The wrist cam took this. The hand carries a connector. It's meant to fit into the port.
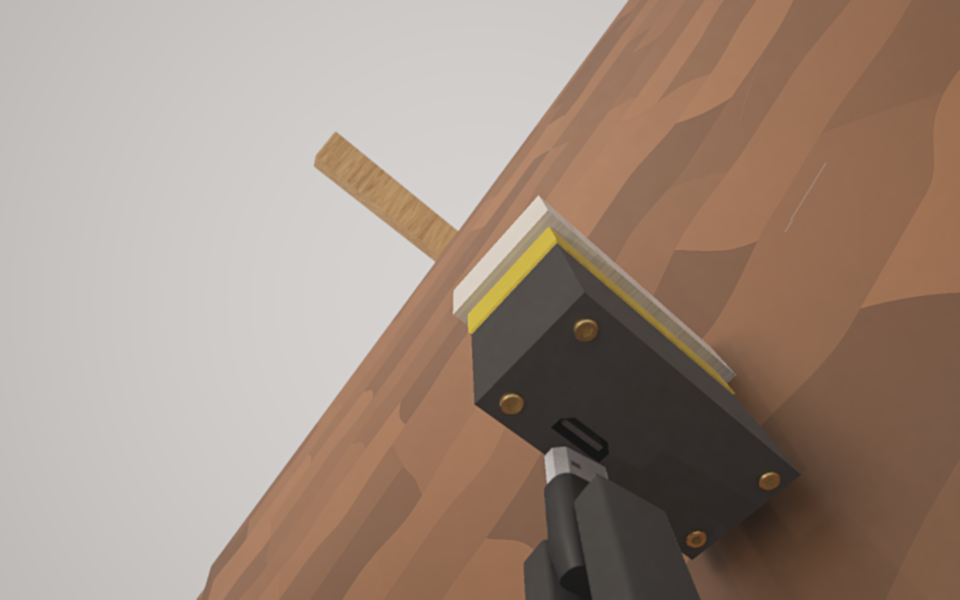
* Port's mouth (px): x=583, y=437
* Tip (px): x=579, y=463
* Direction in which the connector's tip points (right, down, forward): [0.04, -0.45, 0.89]
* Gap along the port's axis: 6.9 mm
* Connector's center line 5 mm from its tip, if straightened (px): x=584, y=479
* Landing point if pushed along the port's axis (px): x=572, y=442
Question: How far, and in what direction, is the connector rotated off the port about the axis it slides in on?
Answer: 9 degrees counterclockwise
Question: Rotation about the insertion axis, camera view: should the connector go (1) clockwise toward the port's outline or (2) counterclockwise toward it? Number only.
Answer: 1
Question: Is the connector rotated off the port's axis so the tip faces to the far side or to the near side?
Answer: Near side
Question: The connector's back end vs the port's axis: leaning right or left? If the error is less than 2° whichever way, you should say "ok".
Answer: Left
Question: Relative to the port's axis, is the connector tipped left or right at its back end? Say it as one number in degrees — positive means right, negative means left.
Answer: -5
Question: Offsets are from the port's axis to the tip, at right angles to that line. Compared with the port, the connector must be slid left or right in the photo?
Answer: Right
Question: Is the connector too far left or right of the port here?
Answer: left
